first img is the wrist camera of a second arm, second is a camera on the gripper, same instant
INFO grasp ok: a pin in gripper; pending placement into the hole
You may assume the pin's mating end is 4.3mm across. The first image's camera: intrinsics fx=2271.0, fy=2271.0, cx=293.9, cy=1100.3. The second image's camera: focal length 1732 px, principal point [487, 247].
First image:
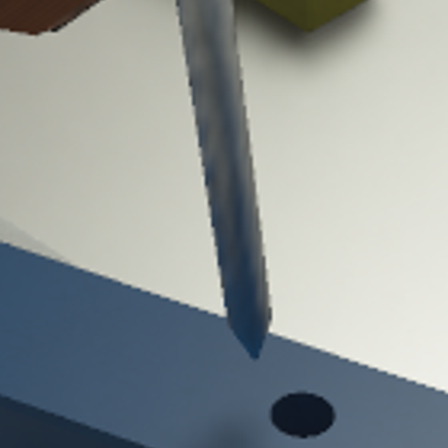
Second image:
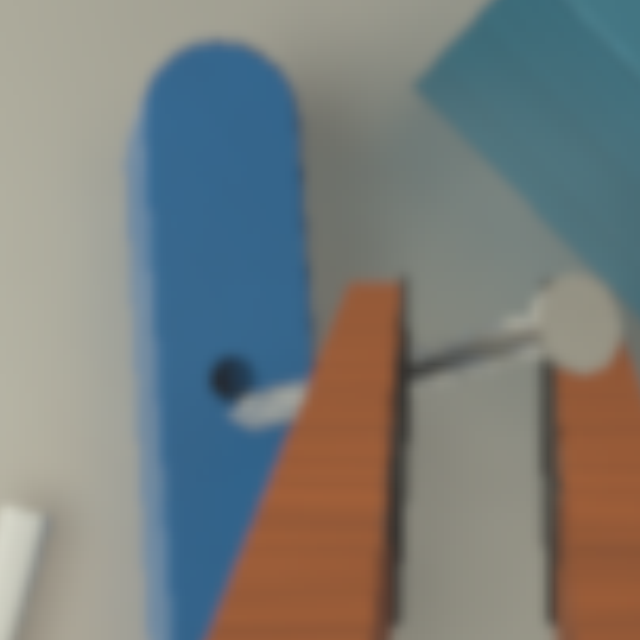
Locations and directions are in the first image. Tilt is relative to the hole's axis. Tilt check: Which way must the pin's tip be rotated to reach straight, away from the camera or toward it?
The tip must be rotated 16° toward the camera.
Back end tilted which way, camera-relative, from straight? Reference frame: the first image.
Toward the camera.
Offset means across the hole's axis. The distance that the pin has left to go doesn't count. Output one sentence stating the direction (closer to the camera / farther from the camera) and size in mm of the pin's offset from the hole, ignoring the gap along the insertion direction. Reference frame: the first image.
The pin is 2.9 mm farther from the camera.
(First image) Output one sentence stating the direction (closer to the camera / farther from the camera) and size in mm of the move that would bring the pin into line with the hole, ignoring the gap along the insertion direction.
Move it 2.9 mm closer to the camera.
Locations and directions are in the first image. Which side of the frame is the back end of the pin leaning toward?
Left
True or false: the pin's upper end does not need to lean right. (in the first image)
false
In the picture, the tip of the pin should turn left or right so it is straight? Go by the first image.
left
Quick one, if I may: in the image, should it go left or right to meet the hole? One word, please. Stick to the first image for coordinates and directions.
right
